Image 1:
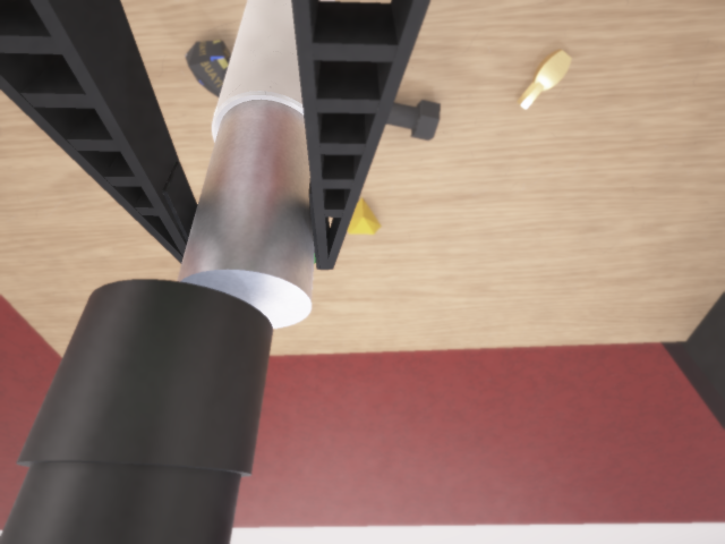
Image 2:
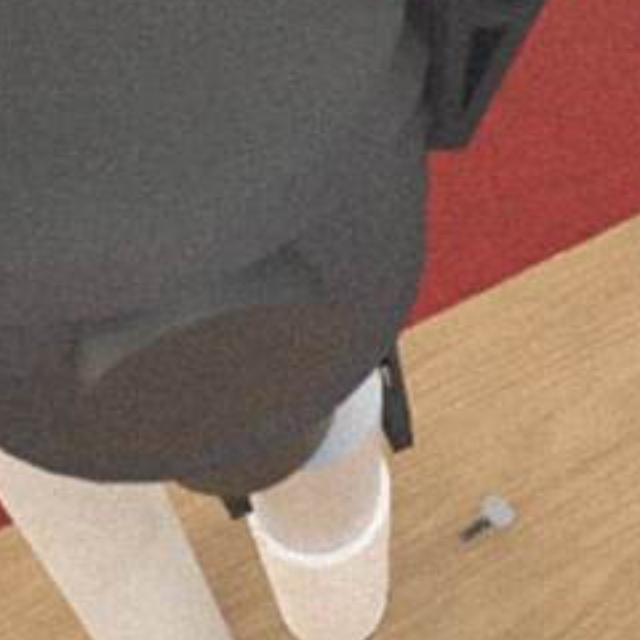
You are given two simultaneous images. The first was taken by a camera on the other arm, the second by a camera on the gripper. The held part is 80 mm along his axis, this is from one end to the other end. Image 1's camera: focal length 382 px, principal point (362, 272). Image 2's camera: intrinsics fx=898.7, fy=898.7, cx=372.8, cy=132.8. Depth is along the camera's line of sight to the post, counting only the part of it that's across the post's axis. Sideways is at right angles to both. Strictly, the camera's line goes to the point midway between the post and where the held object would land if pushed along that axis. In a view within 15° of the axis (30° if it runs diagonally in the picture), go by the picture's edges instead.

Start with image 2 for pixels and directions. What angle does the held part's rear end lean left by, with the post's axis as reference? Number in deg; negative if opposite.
2
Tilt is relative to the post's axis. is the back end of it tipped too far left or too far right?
left
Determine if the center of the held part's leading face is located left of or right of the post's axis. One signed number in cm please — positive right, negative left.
-0.97
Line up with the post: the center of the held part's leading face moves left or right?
right
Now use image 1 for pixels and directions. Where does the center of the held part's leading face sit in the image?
(187, 320)
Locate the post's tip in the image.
(245, 303)
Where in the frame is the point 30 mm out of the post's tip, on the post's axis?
(217, 479)
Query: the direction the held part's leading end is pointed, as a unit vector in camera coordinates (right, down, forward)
[0.02, -0.85, 0.52]
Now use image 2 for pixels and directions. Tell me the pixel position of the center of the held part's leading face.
(237, 393)
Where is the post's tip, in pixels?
(301, 389)
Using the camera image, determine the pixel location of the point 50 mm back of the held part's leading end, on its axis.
(168, 207)
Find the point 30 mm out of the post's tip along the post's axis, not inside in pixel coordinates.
(286, 294)
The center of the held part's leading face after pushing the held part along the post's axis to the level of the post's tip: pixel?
(241, 404)
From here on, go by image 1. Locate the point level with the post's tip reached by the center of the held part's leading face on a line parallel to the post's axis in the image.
(192, 300)
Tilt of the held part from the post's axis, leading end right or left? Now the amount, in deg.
right, 2°
